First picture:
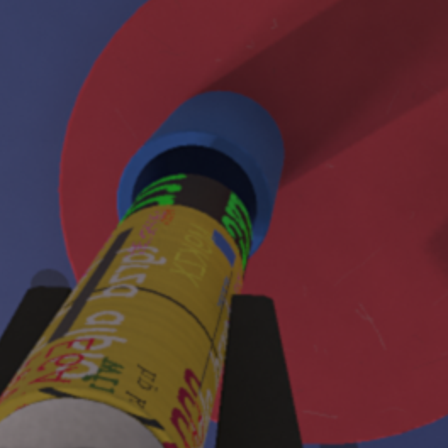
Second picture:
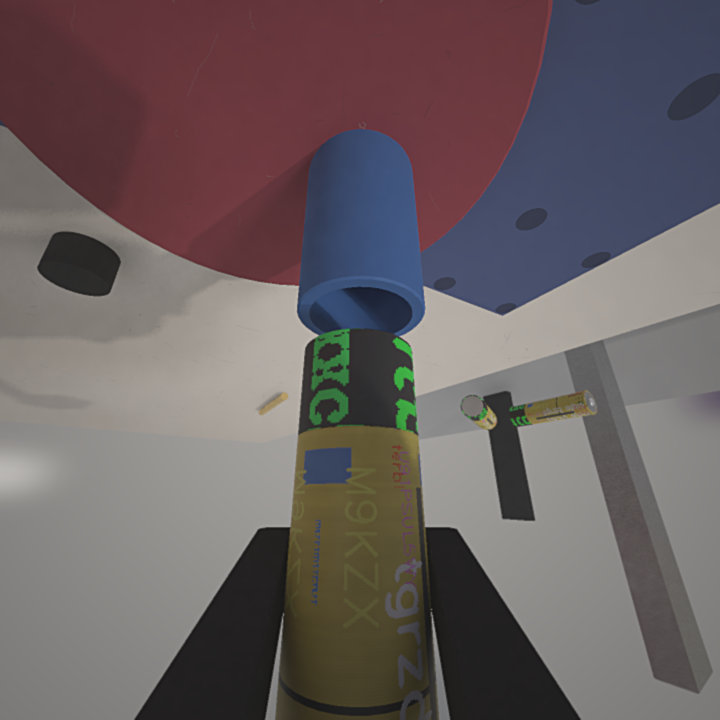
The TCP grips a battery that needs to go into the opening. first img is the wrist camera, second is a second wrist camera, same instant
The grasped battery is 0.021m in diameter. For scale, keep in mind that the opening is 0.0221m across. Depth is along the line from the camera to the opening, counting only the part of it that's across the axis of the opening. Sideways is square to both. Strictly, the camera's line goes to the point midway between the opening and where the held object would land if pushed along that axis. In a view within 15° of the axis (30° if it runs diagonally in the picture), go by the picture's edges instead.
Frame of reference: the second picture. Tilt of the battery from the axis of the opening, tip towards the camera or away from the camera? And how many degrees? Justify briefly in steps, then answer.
If it were straight, the battery would be seen about 66° from end-on
It's seen about 65° from end-on
Its rear end leans 66 - 65 = 1° towards the camera, so its tip points away from the camera
Final answer: Away, 1°
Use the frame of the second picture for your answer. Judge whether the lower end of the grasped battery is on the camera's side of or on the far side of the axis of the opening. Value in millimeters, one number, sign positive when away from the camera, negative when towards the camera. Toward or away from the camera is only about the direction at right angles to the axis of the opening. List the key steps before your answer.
The second picture: tip at x=358, y=353, opening at x=360, y=317
The first picture: tip at x=189, y=234, opening at x=194, y=206
Let g be the gap along the axis, d the offset away from the second picture's camera, and s the offset to the right in the second picture
s ≈ -0.5 mm
In the second picture it looks 7.0 mm out along the axis: 0.86 g + 0.5 d = 7.0
In the first picture it looks 4.5 mm out along the axis: 0.32 g - 0.85 d + 0.42 s = 4.5
Solving: g = 9.3 mm, d = -2.0 mm
Final answer: -2.0
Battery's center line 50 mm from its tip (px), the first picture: x=123, y=383
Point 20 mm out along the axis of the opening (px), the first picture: x=175, y=243
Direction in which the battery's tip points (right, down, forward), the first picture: [0.03, -0.27, 0.96]
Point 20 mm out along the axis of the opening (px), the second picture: x=361, y=408
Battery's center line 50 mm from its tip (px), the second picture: x=357, y=693
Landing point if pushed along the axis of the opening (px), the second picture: x=358, y=312
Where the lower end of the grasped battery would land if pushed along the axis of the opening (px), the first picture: x=197, y=217
